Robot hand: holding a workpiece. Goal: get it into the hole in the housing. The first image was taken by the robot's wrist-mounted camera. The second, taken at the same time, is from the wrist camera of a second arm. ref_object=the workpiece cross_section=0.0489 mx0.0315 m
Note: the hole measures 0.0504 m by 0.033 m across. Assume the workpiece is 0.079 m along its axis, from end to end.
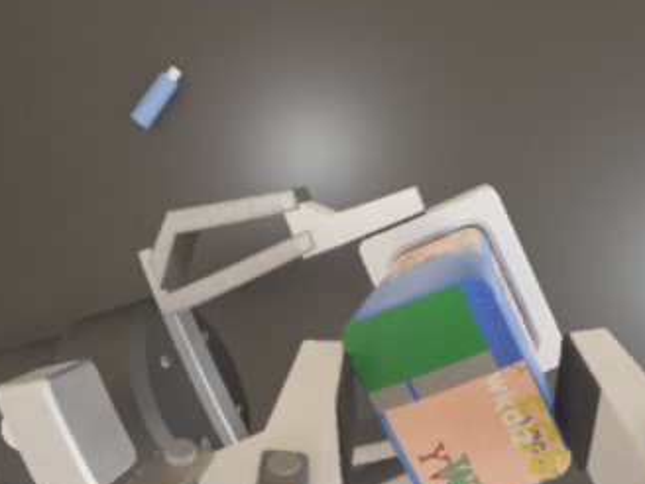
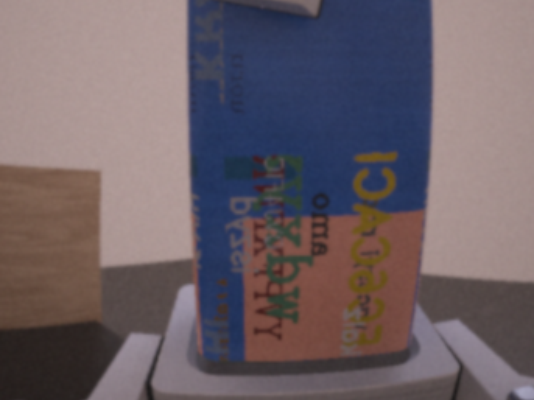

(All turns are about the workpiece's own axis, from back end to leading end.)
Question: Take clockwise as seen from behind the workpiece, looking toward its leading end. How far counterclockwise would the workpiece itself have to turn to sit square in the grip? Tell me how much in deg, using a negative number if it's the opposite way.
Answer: -23

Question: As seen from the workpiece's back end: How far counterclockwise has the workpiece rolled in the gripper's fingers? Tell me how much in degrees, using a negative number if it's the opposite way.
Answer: +23
